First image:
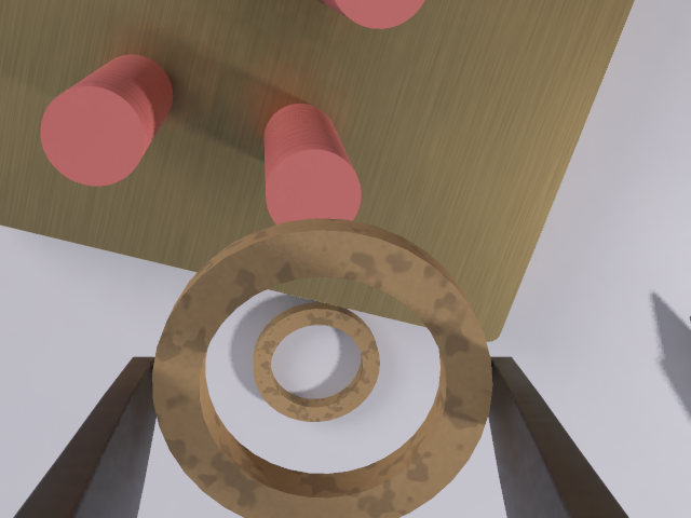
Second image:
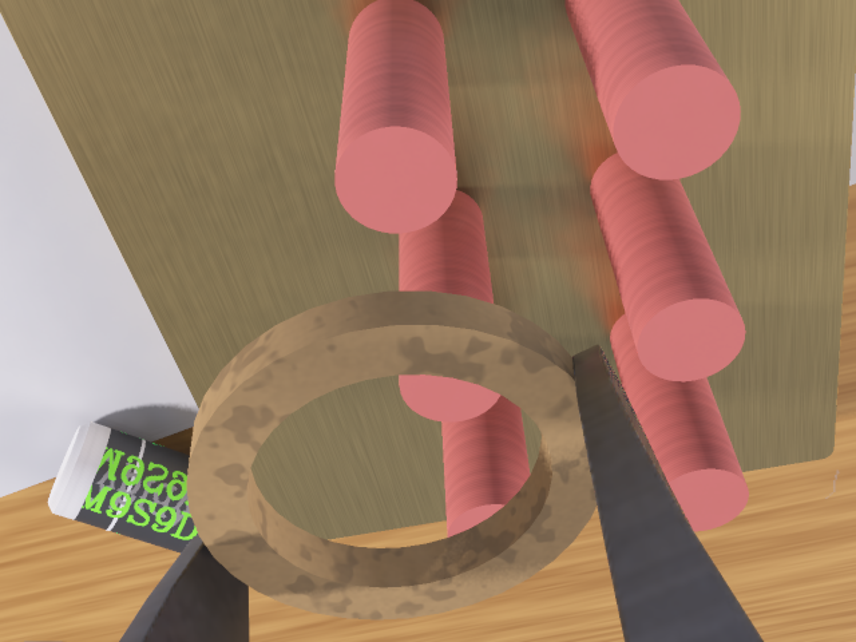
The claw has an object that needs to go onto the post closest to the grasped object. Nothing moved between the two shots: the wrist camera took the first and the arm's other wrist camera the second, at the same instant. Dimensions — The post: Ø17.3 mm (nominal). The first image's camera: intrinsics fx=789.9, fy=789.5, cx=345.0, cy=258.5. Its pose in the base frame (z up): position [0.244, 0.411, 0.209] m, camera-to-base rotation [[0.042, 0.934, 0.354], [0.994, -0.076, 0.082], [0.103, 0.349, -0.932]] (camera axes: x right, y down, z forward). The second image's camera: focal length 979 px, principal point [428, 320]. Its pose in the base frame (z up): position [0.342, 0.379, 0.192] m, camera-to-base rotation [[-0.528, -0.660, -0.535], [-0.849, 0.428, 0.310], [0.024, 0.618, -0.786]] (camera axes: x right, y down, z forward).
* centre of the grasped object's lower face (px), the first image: [323, 372]
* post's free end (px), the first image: [313, 196]
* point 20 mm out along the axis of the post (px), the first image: [322, 231]
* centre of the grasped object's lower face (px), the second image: [397, 452]
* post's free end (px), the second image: [396, 182]
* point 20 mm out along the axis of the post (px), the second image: [395, 262]
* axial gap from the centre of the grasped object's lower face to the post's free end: 57.8 mm
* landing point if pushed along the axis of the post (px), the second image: [397, 149]
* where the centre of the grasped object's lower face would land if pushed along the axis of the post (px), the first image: [298, 219]
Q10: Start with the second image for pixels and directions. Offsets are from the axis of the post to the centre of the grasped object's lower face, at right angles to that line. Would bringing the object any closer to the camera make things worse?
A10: Yes
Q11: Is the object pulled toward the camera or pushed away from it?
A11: pulled
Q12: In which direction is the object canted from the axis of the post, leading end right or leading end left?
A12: left
